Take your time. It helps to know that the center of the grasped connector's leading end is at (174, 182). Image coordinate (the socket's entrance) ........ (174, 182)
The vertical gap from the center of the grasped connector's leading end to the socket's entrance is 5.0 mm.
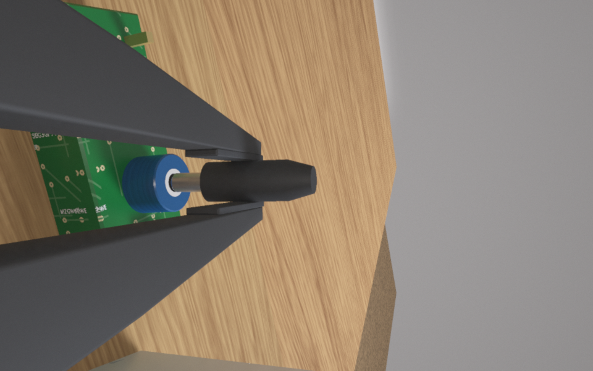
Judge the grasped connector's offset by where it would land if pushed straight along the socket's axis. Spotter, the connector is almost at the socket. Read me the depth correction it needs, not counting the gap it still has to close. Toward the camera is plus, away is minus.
-6.4 mm
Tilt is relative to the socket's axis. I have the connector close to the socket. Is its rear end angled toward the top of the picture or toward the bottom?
Bottom
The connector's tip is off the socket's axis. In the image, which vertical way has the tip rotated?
Up
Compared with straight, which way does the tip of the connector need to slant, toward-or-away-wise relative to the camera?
Away from the camera
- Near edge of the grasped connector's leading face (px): (170, 182)
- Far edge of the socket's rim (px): (180, 182)
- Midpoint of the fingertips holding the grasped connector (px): (250, 181)
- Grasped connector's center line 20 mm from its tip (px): (239, 181)
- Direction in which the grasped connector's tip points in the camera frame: [-0.96, 0.02, 0.26]
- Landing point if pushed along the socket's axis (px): (160, 183)
